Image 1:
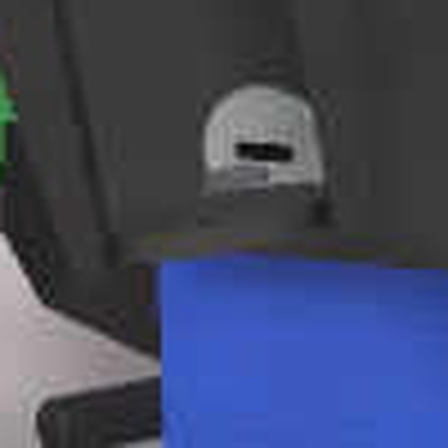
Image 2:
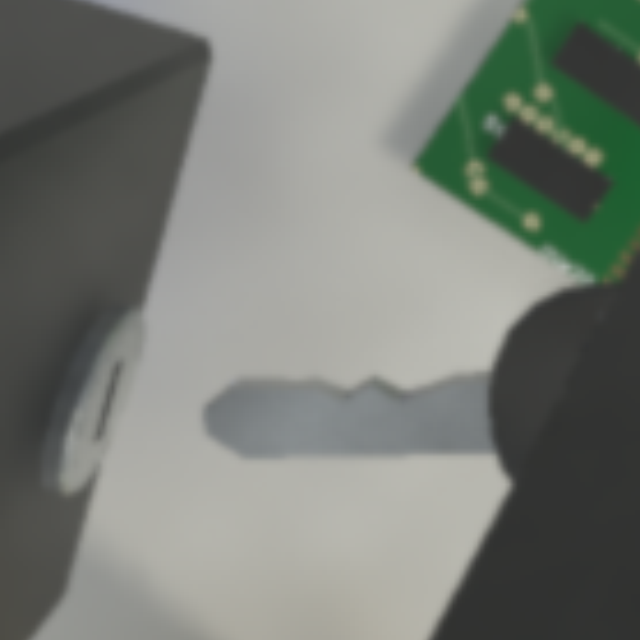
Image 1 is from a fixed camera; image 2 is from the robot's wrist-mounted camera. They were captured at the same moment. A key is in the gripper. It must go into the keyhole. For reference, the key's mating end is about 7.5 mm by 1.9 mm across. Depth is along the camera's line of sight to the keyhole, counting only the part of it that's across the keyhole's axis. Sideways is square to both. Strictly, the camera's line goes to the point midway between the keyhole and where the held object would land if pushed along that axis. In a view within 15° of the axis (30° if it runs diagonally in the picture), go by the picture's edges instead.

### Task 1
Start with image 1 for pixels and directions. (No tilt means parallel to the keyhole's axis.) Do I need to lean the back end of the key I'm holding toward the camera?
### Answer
No.
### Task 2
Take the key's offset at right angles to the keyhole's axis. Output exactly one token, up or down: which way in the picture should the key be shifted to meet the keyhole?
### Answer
up
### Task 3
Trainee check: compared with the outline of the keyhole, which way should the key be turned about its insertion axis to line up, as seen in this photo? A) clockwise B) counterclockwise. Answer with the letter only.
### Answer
A
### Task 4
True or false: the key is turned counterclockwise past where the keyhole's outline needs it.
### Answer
True
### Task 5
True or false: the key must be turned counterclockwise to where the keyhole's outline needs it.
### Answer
False
